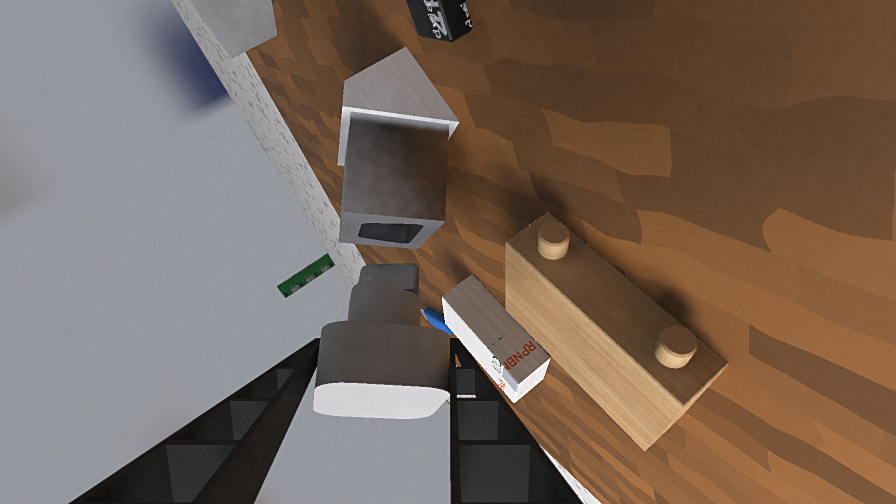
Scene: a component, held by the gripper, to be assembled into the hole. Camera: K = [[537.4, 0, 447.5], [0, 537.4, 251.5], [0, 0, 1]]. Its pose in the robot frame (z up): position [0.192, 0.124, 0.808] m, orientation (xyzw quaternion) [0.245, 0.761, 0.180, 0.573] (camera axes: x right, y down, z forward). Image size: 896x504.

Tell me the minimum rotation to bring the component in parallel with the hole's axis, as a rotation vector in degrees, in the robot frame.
[-2, 11, -14]

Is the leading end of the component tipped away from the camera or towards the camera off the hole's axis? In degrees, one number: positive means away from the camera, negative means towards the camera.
18

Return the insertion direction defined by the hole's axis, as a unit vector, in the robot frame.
[0.00, -0.78, -0.63]

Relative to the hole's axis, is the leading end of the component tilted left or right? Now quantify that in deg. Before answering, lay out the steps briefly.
Leading end at (385, 281)
30 mm back along its center line: (380, 360)
If it were straight, that would be at (380, 364)
The difference has a component of 0.2 px right
At about 2.88 px/mm, that's 0.2 / 2.88 = 0.1 mm
Its rear end leans asin(0.1 / 30) = 0° that way
So: 0 degrees

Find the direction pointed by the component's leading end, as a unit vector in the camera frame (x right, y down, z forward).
[0.00, -0.88, 0.48]

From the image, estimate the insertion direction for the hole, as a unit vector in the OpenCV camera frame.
[0.04, -0.98, 0.18]

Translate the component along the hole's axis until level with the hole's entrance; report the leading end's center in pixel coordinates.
(388, 232)
